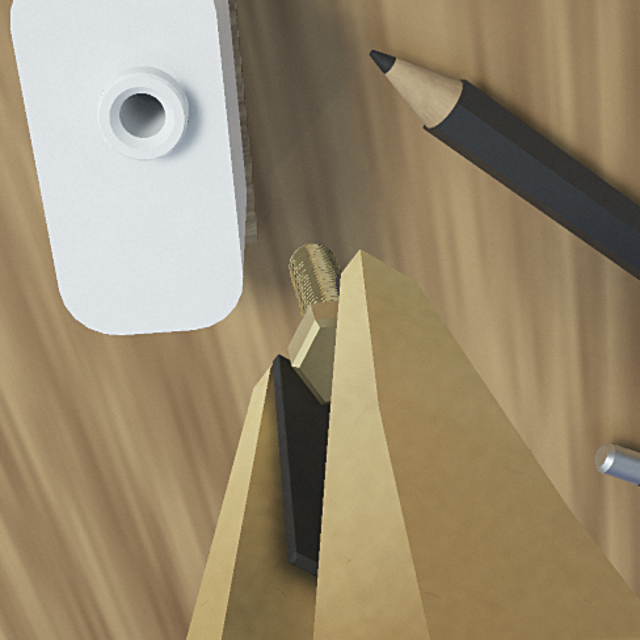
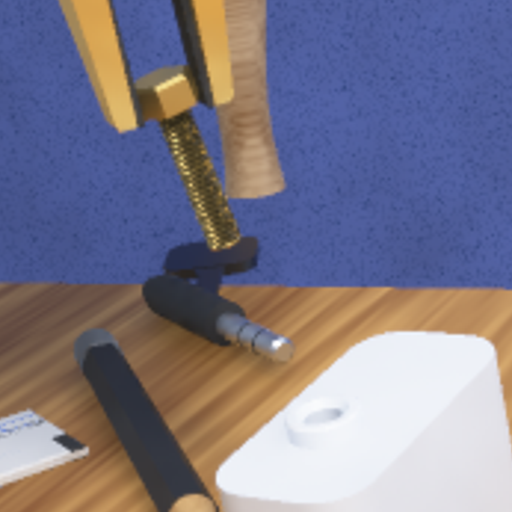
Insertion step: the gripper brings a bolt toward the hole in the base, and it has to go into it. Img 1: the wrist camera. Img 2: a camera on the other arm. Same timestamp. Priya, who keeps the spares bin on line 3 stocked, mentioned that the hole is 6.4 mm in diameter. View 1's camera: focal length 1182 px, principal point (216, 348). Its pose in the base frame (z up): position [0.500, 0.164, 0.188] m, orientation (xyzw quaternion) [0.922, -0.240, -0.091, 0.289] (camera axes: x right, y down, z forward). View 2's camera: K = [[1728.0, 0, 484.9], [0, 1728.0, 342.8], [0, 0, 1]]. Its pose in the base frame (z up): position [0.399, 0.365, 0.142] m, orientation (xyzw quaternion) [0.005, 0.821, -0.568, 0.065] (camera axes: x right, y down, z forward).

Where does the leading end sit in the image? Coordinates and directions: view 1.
(312, 265)

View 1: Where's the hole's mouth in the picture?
(141, 118)

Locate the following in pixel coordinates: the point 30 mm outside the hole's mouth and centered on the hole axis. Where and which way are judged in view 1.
(116, 203)

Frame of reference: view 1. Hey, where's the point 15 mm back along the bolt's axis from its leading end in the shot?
(327, 308)

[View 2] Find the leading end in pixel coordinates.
(225, 241)

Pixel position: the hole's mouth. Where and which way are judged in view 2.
(321, 410)

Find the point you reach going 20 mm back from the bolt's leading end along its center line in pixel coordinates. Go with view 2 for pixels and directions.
(181, 134)

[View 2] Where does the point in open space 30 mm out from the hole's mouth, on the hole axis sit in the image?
(282, 239)

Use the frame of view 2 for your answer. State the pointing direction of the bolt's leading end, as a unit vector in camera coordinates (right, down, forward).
[0.28, 0.84, 0.46]

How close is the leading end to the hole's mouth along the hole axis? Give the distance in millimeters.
23 mm

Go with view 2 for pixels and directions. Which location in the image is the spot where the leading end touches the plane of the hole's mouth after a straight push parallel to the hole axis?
(255, 363)

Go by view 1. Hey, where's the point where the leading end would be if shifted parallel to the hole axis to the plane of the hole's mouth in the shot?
(307, 194)

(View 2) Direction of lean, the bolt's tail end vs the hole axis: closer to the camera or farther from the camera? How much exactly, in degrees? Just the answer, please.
1.6° closer

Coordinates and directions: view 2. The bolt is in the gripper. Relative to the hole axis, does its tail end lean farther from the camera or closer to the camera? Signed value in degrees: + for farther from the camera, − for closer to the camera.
-1.6

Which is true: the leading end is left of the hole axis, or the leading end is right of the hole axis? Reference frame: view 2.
Left

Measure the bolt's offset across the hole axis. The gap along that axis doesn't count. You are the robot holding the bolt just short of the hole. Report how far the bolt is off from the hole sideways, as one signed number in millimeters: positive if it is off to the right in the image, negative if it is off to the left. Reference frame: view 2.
-9 mm

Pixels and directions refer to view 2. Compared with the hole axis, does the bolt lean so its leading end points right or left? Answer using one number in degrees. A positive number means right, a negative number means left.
7.8

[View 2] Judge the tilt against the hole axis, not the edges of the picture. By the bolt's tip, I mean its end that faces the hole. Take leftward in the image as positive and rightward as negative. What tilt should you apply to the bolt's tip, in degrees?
7.8°

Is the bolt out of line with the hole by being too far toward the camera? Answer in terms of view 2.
No
